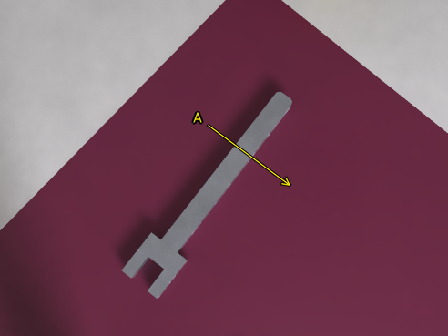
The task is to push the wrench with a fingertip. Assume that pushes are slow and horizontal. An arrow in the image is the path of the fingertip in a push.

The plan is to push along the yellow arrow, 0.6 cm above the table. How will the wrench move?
It slides, and turns clockwise by about 35° (seen from above).
